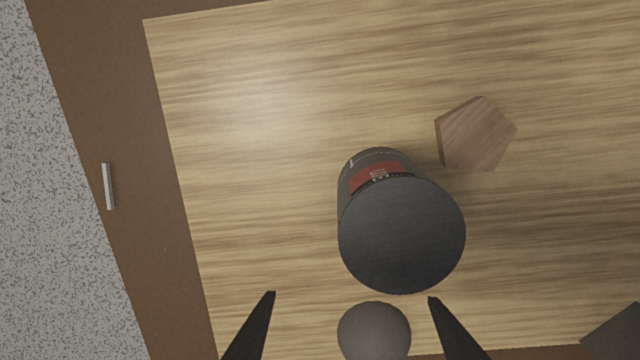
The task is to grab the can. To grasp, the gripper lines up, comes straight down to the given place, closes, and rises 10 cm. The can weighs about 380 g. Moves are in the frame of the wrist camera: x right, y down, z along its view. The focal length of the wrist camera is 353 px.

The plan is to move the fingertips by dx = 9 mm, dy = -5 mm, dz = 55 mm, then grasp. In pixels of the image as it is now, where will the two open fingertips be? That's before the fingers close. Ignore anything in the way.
[298, 260] and [415, 264]

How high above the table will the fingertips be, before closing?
86 mm

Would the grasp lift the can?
No

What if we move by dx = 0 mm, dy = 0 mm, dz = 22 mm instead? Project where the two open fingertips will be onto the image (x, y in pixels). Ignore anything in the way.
[281, 281] and [415, 285]

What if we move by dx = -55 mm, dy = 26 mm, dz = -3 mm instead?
[168, 346] and [320, 353]
